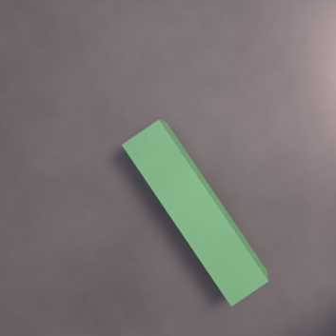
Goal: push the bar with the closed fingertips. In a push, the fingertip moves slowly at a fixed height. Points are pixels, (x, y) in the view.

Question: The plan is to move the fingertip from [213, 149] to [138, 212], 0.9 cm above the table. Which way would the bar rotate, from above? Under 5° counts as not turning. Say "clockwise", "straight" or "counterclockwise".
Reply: counterclockwise
